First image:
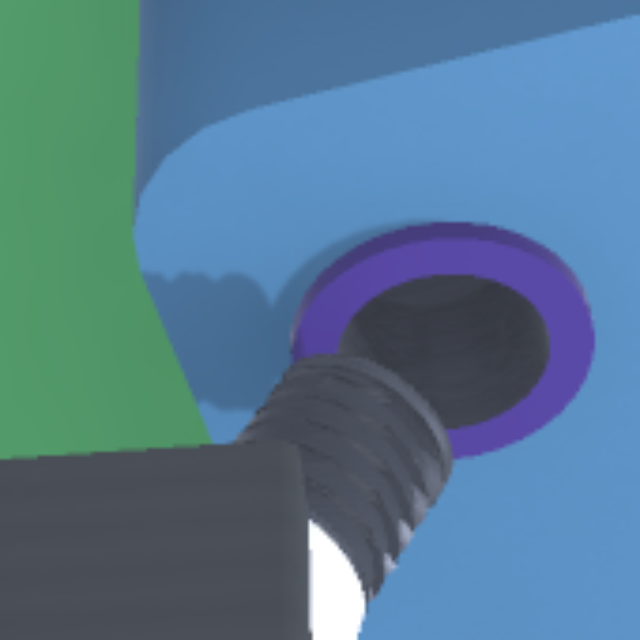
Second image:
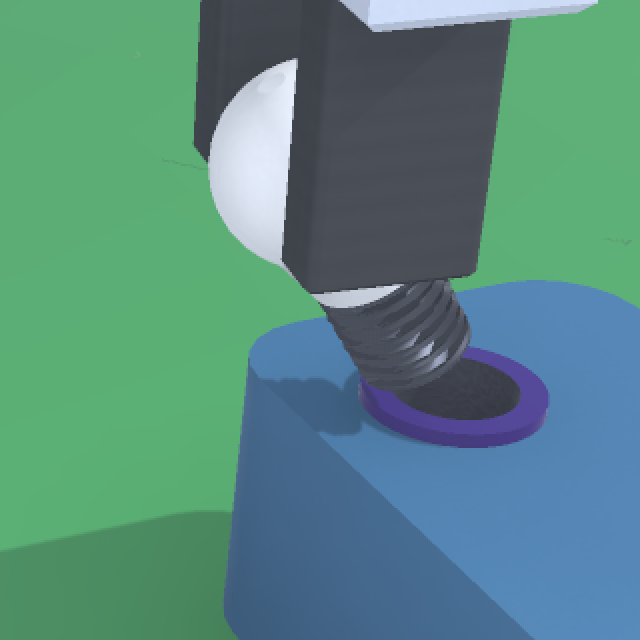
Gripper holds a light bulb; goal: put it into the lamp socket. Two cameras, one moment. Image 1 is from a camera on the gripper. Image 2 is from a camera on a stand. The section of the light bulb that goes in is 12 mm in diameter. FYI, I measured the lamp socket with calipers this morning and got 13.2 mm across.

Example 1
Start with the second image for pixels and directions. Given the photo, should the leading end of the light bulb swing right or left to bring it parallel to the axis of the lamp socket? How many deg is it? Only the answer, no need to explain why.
left, 28 deg

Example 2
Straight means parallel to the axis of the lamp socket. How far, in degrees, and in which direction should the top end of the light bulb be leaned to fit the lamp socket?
28° to the right

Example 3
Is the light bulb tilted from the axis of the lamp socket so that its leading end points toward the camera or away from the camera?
away

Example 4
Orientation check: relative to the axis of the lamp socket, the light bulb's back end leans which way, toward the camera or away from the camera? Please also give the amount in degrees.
toward, 16 deg

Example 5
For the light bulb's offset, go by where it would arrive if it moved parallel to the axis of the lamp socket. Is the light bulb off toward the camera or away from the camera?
toward the camera

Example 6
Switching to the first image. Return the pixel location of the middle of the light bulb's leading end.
(368, 424)

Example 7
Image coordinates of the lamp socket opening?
(443, 354)

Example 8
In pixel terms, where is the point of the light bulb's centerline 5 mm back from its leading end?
(329, 480)

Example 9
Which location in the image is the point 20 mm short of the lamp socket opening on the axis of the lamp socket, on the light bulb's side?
(480, 609)

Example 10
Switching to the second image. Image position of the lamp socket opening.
(454, 387)

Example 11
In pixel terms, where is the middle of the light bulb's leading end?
(416, 351)

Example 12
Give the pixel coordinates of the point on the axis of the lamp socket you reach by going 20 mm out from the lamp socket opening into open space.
(485, 205)

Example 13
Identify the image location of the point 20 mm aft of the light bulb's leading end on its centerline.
(335, 201)

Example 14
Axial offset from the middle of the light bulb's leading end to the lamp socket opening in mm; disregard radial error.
4.9 mm

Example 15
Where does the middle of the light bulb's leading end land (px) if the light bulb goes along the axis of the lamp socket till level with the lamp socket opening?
(409, 394)

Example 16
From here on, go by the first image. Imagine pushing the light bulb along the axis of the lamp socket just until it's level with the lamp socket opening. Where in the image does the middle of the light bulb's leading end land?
(363, 368)
